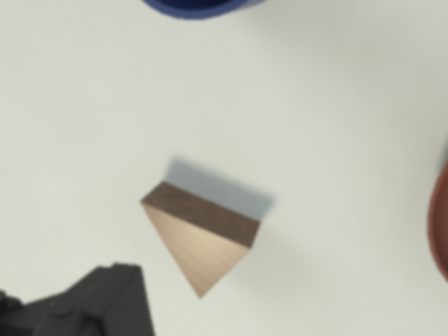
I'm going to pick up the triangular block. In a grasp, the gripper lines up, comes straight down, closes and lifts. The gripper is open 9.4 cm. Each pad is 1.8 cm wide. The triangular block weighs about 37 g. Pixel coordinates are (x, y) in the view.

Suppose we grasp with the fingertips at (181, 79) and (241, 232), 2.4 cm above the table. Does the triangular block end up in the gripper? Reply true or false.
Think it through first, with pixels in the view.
Way in: a finger hits the triangular block at (239, 244).
Answer: false
